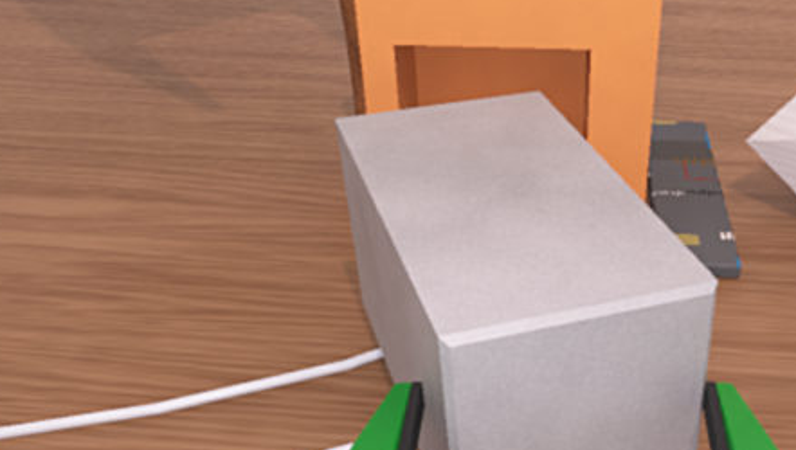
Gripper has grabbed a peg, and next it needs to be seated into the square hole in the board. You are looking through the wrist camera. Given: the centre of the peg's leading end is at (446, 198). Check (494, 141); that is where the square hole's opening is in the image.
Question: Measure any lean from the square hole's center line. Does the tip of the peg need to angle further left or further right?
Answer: Further right

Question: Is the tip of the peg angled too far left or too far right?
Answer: Too far left

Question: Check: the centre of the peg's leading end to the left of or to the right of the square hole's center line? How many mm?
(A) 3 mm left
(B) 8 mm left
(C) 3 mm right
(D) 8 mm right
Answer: B

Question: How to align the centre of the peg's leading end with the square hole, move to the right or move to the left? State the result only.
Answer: right

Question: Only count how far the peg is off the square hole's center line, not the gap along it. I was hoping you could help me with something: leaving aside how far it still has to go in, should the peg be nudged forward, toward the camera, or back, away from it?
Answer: forward

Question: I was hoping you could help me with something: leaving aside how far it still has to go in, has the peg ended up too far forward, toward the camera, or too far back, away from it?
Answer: back

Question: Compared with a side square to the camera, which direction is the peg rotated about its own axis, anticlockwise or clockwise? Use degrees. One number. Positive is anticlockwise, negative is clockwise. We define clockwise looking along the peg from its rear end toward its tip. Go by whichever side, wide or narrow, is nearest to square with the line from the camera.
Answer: -24

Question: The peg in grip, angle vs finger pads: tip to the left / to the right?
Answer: left
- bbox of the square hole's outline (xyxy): [393, 44, 591, 227]
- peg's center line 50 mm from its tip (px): (519, 320)
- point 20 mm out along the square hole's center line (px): (489, 178)
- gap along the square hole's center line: 30 mm
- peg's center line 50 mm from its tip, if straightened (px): (419, 329)
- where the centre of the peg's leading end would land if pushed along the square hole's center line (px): (458, 141)
